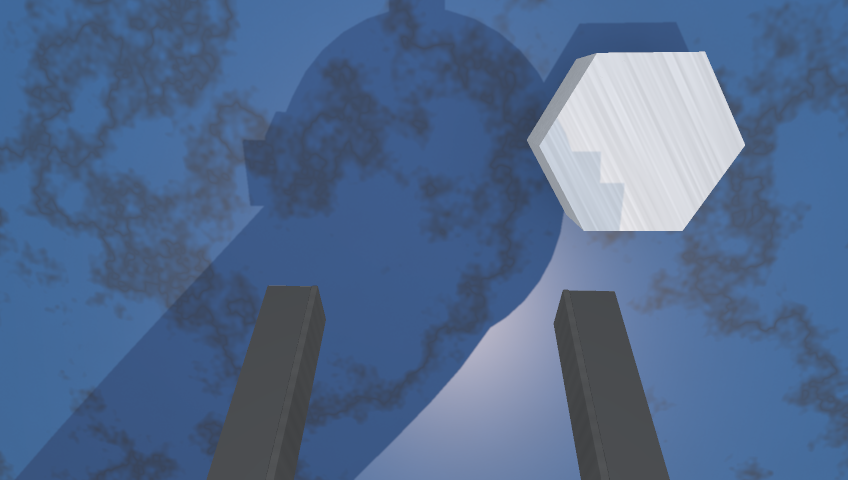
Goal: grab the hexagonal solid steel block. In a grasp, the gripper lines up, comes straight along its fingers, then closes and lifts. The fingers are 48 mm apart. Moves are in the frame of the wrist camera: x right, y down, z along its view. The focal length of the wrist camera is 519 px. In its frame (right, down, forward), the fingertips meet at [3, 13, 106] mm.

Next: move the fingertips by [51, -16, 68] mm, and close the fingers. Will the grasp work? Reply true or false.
false

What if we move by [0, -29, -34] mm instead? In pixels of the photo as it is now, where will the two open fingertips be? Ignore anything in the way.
[275, 127] and [620, 129]

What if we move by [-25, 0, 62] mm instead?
[282, 279] and [429, 281]

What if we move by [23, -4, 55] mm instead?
[430, 267] and [585, 269]

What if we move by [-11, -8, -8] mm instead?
[257, 264] and [511, 268]
